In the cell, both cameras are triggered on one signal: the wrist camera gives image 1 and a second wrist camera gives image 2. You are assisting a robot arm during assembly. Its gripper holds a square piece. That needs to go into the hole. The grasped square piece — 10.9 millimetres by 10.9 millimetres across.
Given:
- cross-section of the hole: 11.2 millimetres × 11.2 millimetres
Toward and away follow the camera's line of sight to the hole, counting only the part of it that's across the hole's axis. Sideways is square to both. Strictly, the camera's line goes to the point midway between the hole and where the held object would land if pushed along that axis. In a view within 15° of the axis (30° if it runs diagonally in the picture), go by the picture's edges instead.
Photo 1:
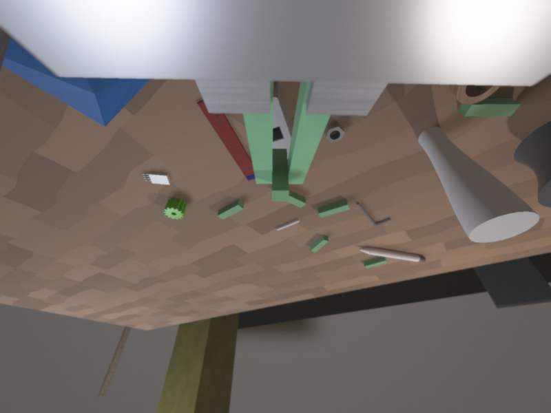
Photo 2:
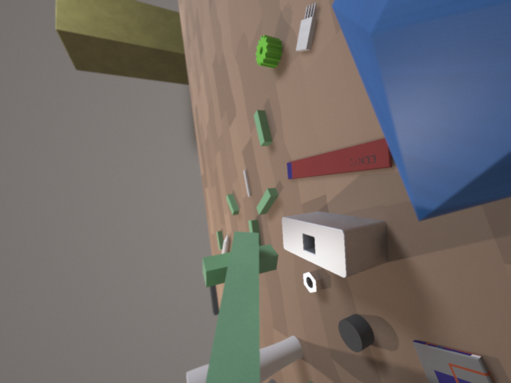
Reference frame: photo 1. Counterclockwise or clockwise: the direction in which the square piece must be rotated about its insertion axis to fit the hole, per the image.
counterclockwise

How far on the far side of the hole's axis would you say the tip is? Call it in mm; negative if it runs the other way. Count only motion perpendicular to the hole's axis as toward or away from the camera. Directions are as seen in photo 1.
+0.4

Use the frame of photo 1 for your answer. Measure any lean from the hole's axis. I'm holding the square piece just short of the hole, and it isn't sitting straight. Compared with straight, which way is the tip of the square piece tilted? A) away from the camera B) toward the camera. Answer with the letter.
B

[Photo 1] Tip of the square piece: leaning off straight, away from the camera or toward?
Toward

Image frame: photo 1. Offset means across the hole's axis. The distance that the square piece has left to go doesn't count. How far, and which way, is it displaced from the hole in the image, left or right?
3.4 mm right

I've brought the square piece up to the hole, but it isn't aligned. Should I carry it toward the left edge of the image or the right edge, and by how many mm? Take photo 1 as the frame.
The left edge, 3.4 mm

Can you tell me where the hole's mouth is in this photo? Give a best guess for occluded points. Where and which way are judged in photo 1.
(275, 134)

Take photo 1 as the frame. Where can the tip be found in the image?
(279, 154)

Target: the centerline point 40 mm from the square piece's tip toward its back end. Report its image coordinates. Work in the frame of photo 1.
(280, 193)

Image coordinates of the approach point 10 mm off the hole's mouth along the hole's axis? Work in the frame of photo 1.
(275, 141)

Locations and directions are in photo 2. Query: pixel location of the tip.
(273, 256)

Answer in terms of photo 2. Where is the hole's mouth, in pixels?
(308, 244)

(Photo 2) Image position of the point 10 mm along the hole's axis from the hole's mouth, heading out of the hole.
(296, 247)

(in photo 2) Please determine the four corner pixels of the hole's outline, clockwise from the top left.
(302, 234), (314, 237), (315, 254), (303, 250)

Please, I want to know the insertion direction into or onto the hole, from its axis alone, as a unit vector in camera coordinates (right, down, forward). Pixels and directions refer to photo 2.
[0.90, -0.08, 0.42]

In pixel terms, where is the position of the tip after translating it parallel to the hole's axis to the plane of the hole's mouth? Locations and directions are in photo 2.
(307, 247)

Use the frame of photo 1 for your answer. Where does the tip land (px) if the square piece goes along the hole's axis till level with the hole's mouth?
(279, 135)

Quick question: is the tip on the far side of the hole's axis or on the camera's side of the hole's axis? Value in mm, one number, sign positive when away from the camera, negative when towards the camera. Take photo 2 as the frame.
+2.6

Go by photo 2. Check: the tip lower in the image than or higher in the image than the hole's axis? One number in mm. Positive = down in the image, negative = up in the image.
+2.2
